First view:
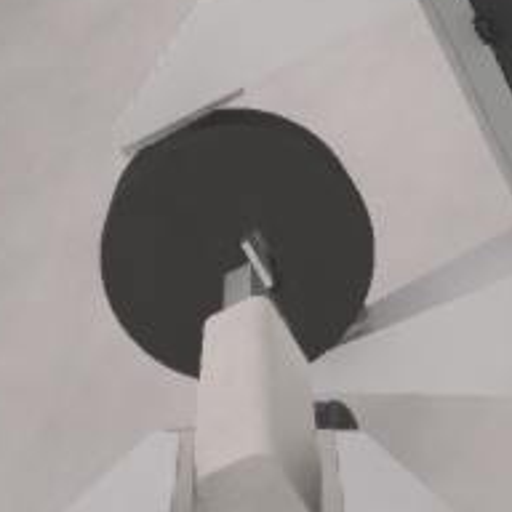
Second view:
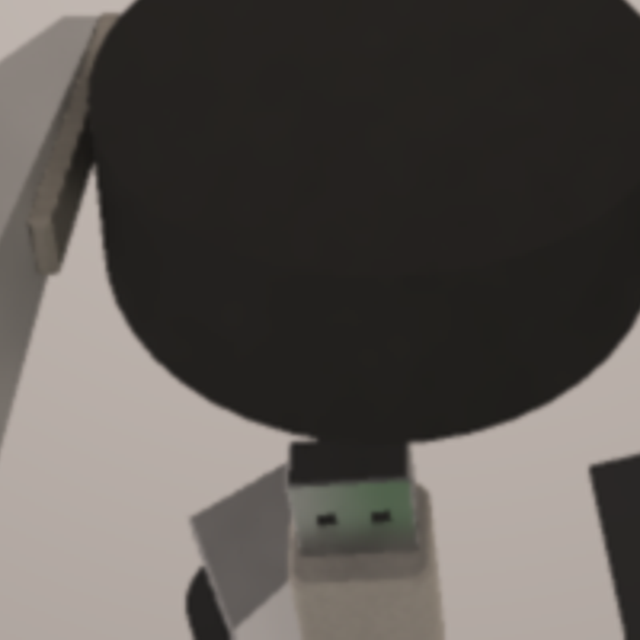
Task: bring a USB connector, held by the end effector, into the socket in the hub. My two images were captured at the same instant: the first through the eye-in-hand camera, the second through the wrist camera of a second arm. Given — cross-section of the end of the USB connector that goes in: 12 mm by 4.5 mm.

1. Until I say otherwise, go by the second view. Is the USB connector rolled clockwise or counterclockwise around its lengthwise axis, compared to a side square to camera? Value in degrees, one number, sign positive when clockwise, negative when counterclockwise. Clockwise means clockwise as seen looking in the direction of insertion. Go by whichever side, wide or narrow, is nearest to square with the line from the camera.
-10.2

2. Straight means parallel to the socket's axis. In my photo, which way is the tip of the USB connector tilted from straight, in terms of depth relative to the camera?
Toward the camera

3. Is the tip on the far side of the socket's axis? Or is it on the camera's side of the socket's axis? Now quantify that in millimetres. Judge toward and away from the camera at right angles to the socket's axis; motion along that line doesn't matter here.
0 mm

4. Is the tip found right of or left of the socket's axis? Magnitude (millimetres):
5 mm left

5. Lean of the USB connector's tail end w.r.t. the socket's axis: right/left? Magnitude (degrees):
4.9 degrees right

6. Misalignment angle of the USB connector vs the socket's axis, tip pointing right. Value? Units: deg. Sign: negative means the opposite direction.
-4.9

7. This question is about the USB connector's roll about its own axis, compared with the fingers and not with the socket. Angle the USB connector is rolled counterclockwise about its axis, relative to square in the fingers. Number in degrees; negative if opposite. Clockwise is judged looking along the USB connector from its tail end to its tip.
+28.0

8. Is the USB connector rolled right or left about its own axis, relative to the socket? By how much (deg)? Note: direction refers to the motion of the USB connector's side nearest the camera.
0.0 degrees
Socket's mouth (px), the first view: (262, 263)
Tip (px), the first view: (257, 299)
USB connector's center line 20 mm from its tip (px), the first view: (258, 379)
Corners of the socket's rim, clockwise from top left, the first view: (233, 241), (257, 229), (290, 285), (266, 298)
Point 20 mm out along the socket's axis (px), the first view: (270, 309)
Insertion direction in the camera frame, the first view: [-0.06, -0.29, 0.96]
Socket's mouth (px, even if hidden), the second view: (407, 232)
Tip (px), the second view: (348, 459)
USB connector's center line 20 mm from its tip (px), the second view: (367, 576)
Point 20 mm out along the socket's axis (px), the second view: (406, 400)
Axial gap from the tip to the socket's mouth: 28 mm
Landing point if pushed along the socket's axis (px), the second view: (345, 232)
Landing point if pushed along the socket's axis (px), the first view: (247, 238)

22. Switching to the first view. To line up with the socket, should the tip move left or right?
Right

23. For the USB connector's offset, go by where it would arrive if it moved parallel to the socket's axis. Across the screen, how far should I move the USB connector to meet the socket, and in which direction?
2 mm to the right
